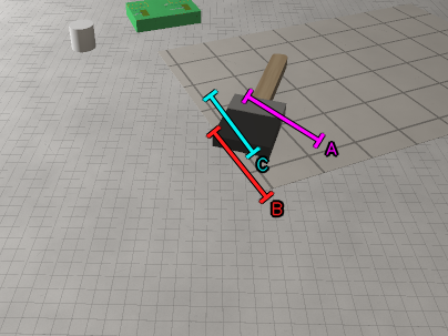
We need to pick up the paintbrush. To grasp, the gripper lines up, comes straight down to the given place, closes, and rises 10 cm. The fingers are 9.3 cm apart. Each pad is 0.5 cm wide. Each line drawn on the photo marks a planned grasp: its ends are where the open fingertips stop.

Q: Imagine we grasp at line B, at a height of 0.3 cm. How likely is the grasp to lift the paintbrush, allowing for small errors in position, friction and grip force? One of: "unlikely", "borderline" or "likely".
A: unlikely
